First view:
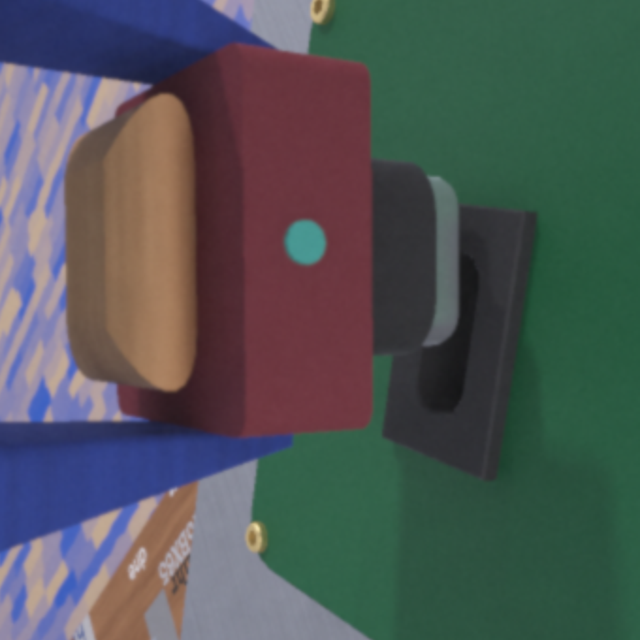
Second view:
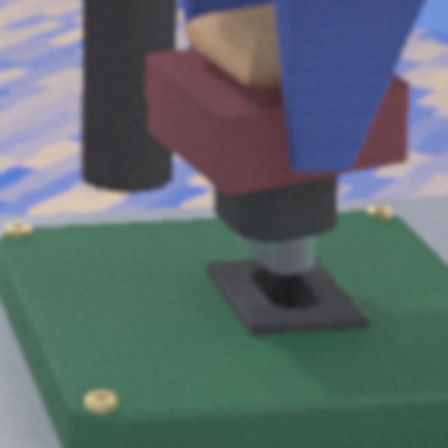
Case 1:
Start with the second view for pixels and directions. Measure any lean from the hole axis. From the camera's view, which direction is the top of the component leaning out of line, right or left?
Left
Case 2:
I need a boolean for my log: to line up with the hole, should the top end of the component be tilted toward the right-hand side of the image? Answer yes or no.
yes
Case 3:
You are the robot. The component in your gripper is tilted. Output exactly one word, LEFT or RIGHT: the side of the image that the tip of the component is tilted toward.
RIGHT
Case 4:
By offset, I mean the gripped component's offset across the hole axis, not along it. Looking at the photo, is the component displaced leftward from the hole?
Yes
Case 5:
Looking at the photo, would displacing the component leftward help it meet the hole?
No
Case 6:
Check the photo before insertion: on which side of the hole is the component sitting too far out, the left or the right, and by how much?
The left, 2.3 mm
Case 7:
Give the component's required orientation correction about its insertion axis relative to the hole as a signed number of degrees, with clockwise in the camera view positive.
10°
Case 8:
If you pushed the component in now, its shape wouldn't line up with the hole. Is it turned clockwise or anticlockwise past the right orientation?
It's turned anticlockwise past it.
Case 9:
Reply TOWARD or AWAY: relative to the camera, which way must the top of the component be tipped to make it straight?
AWAY
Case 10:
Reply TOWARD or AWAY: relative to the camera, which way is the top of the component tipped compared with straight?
TOWARD
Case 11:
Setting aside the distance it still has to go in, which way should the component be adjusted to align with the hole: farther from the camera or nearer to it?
Nearer
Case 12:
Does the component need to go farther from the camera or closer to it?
Closer to the camera, by 10.0 mm.
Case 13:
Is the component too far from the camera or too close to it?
Too far from the camera, by 10.0 mm.
